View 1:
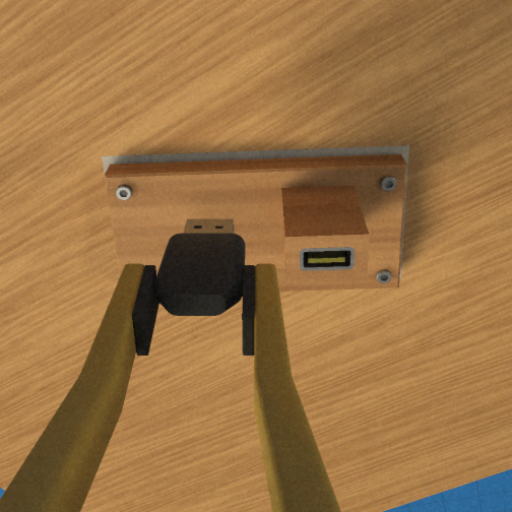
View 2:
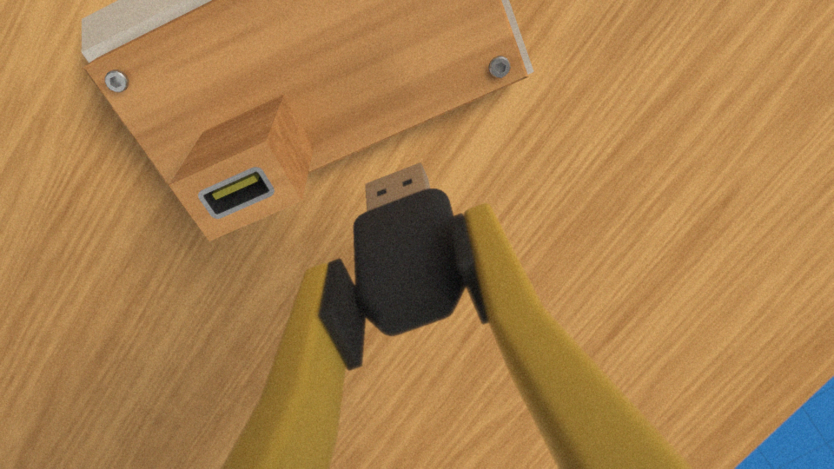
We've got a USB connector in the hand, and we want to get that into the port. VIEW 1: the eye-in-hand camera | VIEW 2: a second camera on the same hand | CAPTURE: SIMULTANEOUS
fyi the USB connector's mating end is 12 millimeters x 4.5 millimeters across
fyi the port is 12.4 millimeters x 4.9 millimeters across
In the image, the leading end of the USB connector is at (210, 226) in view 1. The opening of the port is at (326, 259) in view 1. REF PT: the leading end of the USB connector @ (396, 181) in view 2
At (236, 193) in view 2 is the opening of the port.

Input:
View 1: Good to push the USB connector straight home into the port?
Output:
No. Swing the USB connector's tail end 6° to the far side, pivoting on its tip. Turn it 2° counterclockwise, as seen from its tail end. Shift the USB connector 30.0 mm right and 11.0 mm to the far side. Then guide it straight in.
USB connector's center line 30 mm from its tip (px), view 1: (199, 282)
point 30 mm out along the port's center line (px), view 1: (340, 332)
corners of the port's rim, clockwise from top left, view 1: (303, 251), (350, 250), (350, 266), (303, 267)
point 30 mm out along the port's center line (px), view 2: (201, 277)
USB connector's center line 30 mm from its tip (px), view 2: (410, 277)
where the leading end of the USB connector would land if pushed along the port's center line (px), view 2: (396, 180)
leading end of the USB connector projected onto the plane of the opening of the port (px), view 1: (210, 225)
